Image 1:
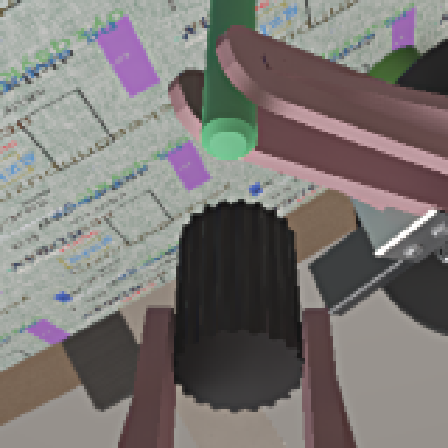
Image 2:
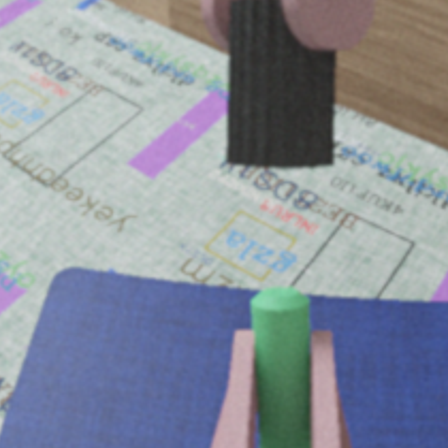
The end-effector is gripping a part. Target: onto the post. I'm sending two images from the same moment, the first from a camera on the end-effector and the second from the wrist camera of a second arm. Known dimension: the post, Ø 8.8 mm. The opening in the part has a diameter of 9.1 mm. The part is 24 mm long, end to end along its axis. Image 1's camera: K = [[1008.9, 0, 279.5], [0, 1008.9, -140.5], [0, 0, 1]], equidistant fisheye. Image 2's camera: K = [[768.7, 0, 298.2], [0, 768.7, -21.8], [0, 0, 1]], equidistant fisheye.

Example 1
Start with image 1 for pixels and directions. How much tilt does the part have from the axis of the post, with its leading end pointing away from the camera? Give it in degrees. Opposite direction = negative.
+3
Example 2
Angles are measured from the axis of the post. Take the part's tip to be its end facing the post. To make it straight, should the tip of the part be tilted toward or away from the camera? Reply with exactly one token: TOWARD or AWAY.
TOWARD
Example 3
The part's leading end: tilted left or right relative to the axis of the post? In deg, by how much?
left, 1 deg
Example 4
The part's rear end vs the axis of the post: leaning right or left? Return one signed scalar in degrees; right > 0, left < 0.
+1
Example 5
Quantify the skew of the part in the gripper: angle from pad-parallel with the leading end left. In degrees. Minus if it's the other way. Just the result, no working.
+1
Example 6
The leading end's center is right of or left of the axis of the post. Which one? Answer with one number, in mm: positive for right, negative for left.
+1.6
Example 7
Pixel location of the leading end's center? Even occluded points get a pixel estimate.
[237, 242]
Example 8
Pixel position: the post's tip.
[228, 145]
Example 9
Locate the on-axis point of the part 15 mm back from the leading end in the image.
[237, 320]
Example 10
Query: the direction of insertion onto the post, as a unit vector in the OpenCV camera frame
[-0.02, -0.41, 0.91]
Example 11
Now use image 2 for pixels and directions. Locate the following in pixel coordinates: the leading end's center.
[279, 163]
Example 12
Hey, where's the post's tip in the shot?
[280, 291]
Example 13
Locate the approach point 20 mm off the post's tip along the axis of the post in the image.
[275, 164]
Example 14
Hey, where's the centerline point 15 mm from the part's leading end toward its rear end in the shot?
[282, 62]
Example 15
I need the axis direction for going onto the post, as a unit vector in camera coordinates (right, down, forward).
[0.03, 0.99, -0.10]
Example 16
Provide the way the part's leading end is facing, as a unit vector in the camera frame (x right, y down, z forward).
[-0.02, 0.99, -0.13]
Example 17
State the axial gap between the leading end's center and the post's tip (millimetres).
20.4 mm
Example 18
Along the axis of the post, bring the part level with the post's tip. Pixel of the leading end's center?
[284, 294]
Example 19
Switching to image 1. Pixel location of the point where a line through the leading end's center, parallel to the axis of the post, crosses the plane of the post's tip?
[238, 147]
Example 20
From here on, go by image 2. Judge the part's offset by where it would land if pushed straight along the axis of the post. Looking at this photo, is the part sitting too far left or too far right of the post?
It's sitting too far right.
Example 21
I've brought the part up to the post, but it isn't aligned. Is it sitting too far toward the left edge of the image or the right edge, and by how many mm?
The right edge, 0.7 mm
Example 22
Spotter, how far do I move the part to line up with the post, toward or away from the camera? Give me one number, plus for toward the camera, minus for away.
-1.5 mm
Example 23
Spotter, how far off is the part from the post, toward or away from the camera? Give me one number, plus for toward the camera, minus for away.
+1.5 mm
